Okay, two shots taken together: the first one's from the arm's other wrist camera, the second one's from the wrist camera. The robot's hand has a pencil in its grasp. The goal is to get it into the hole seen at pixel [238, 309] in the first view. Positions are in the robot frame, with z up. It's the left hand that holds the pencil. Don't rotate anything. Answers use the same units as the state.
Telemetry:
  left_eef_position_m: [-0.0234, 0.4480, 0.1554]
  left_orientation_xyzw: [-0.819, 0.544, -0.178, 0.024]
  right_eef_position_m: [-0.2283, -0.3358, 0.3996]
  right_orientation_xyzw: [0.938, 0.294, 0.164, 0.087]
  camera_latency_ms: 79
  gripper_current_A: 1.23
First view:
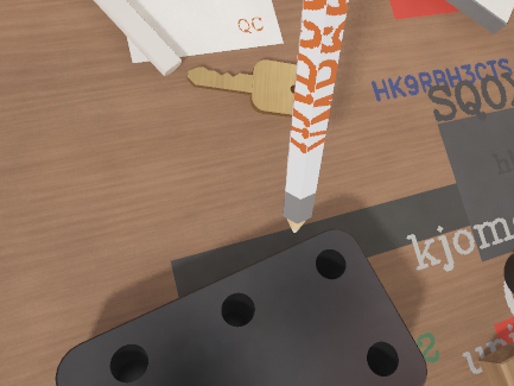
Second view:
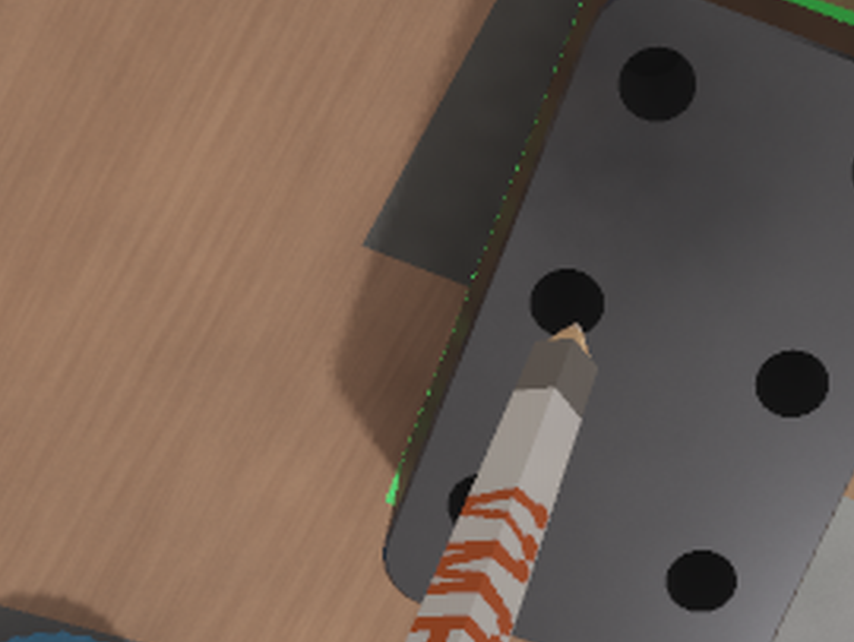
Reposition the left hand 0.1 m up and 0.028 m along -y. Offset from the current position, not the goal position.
[0.0000, -0.0280, 0.1000]
